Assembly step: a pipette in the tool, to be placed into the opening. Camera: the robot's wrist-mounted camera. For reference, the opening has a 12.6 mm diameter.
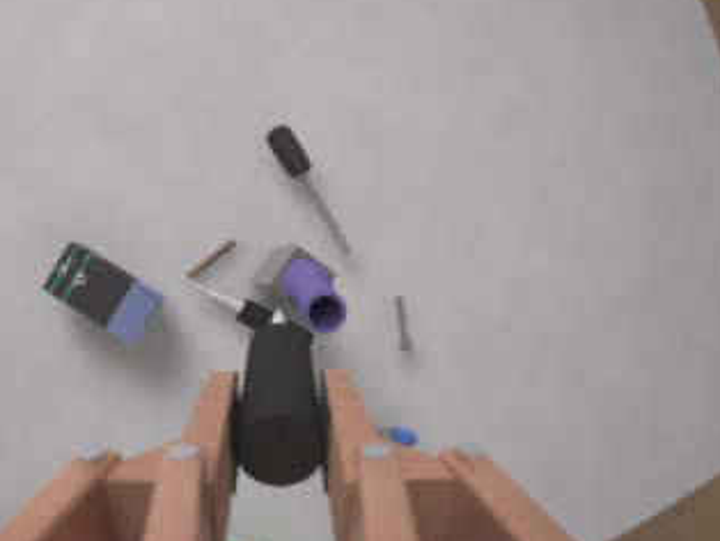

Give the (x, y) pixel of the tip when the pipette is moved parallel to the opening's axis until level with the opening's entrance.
(278, 313)
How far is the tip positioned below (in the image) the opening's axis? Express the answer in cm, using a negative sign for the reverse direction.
0.04
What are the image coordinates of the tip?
(278, 313)
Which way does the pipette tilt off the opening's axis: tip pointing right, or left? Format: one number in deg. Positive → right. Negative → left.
3
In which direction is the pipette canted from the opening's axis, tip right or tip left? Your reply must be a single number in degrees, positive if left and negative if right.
-3
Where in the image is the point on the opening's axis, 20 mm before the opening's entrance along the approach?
(333, 324)
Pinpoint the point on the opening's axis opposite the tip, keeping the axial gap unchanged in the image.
(325, 312)
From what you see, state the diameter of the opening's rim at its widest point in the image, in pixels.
34
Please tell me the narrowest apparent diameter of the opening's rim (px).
33
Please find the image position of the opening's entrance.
(325, 312)
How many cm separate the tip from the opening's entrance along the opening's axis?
Can't tell exactly from nearly end-on: about 0.00 to 0.40 cm. A look from the side would settle it.
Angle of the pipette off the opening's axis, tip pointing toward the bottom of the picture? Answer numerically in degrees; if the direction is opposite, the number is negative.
-4
